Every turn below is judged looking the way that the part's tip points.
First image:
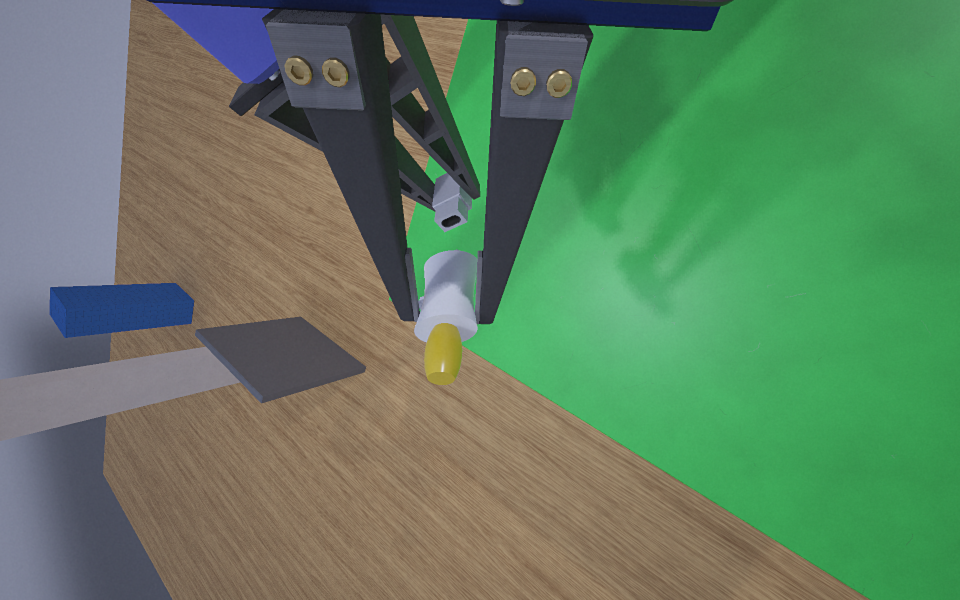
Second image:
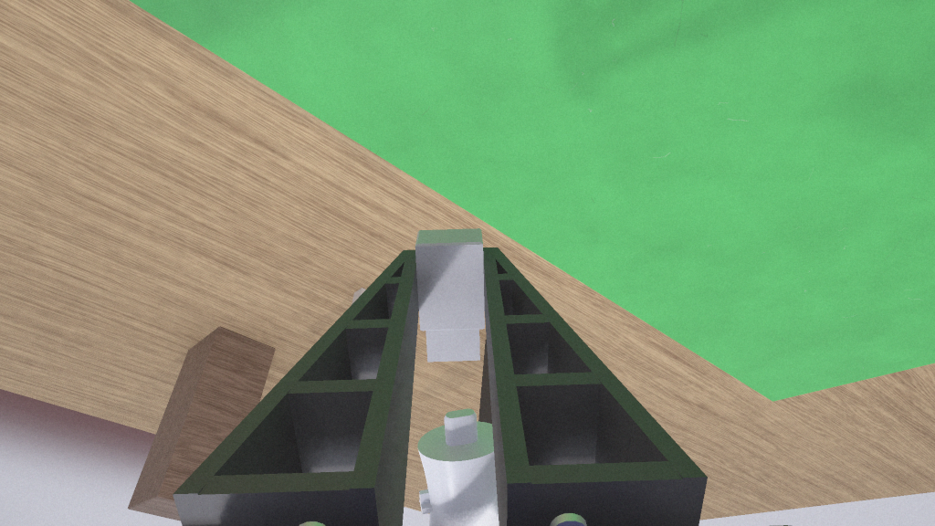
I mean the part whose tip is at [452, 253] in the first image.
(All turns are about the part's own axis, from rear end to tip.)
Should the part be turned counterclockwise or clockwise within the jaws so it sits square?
clockwise

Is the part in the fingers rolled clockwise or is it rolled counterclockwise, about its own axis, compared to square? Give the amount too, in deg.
counterclockwise, 22 deg
